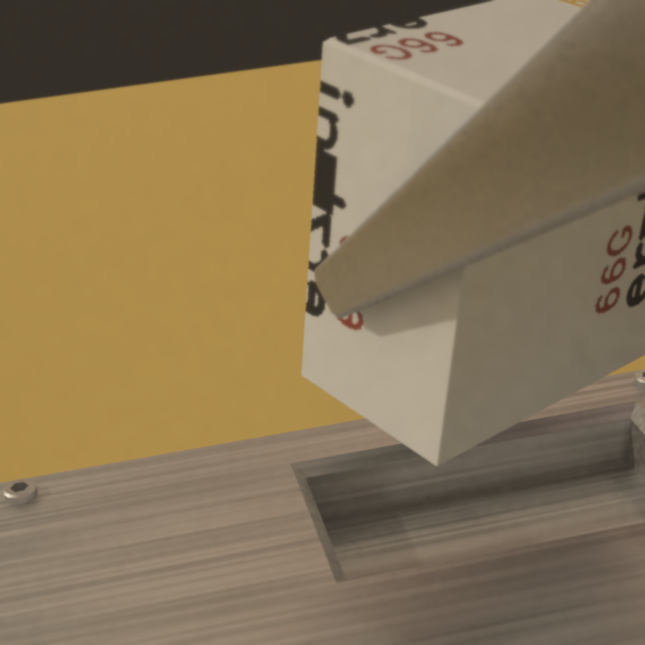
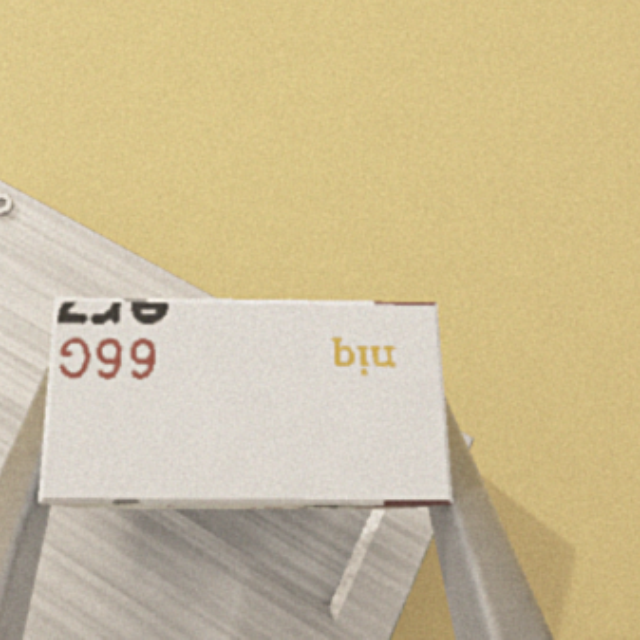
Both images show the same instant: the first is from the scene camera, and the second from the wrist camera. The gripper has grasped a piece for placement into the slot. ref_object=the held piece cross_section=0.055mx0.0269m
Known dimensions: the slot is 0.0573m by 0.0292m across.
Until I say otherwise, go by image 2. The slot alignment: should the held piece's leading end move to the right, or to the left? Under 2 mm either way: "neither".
neither

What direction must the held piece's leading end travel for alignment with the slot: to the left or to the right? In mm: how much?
0.4 mm right

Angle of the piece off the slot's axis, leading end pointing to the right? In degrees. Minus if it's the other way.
-3

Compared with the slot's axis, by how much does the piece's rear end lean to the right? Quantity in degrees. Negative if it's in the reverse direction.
3

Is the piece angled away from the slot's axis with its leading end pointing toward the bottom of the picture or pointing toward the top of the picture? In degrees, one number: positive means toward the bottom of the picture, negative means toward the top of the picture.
-9

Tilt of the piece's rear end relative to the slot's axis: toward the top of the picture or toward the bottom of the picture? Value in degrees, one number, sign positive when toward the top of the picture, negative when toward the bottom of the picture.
-9

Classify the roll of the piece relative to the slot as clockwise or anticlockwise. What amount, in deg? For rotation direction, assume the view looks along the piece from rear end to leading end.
29° anticlockwise

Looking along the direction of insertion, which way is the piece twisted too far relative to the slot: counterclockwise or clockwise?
counterclockwise
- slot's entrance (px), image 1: (501, 483)
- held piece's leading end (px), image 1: (497, 358)
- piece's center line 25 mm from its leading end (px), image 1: (521, 207)
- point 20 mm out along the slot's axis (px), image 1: (499, 371)
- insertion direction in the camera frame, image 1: [0.07, 0.90, 0.44]
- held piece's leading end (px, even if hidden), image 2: (233, 428)
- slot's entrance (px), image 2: (235, 455)
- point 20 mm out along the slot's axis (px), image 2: (235, 431)
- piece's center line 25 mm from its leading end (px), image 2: (239, 415)
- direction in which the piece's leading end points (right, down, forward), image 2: [-0.05, 0.41, 0.91]
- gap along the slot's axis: 22.4 mm
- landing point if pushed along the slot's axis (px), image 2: (233, 455)
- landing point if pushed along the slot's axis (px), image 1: (499, 484)
